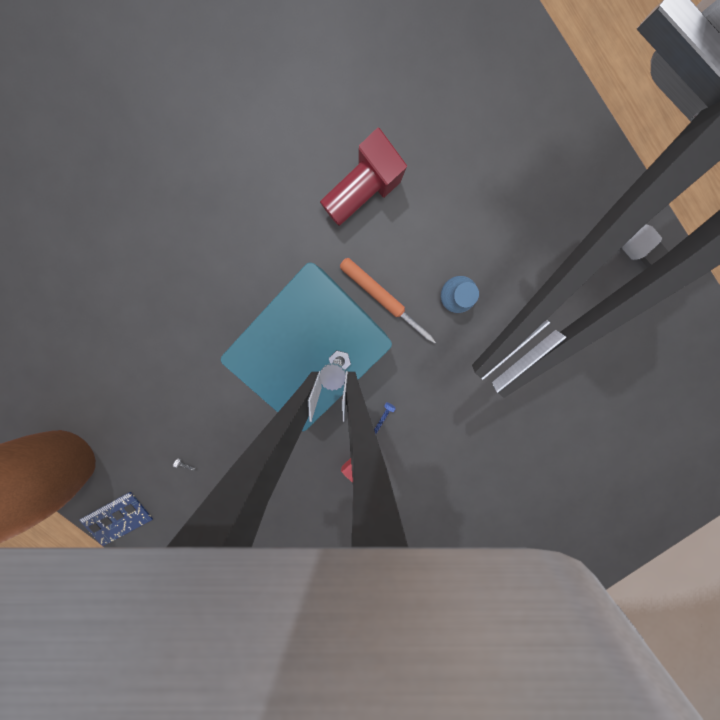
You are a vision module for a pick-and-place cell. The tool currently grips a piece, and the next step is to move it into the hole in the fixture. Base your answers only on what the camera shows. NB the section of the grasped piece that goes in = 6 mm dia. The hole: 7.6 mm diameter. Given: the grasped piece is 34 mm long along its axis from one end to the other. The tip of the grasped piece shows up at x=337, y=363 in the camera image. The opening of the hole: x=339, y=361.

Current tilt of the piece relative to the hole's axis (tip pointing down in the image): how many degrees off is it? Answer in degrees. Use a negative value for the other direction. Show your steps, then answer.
Tip at x=337, y=363
30 mm back along its center line: x=333, y=375
If it were straight, that would be at x=333, y=375
The difference has a component of 0.0 px down in the image
At about 1.76 px/mm, that's 0.0 / 1.76 = 0.0 mm
Its back end leans asin(0.0 / 30) = 0° that way
=> 0
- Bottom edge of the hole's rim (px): x=339, y=366
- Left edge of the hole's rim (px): x=334, y=361
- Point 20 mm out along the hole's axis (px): x=337, y=368
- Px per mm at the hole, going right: 1.5
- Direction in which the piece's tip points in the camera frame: [0.00, -0.22, 0.98]
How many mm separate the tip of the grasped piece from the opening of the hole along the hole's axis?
Unclear from nearly end-on: probably 8 to 30 mm. A look from the side would settle it.
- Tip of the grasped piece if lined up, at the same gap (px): x=338, y=365
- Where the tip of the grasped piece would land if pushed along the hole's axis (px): x=338, y=358
